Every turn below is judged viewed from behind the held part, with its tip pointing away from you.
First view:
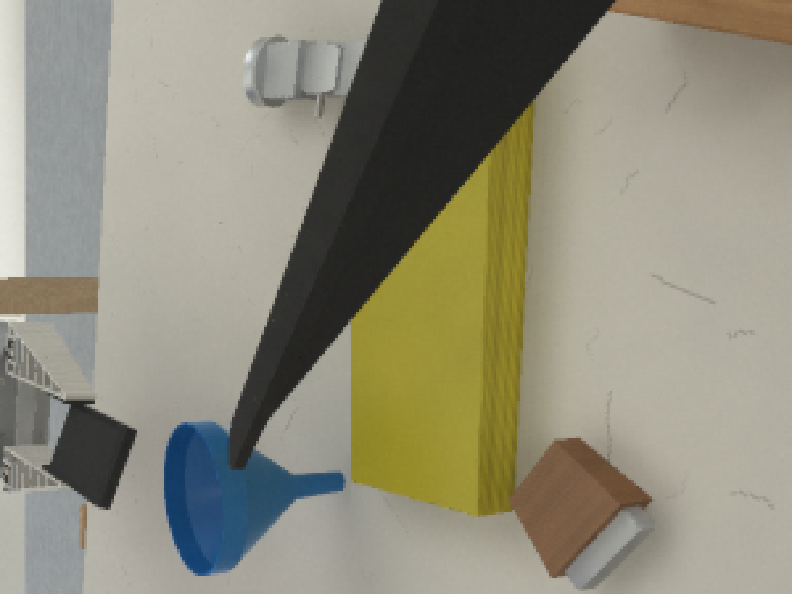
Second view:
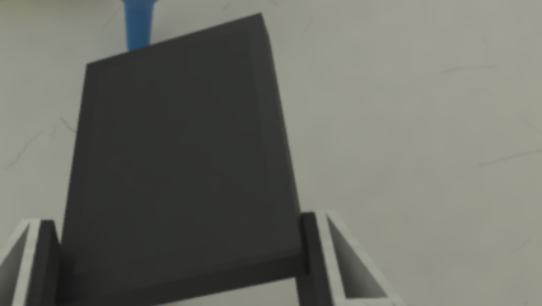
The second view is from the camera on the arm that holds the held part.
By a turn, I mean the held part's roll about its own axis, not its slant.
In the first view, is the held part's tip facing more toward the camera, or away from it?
toward

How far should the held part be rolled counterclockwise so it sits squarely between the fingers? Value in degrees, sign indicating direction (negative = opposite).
-17
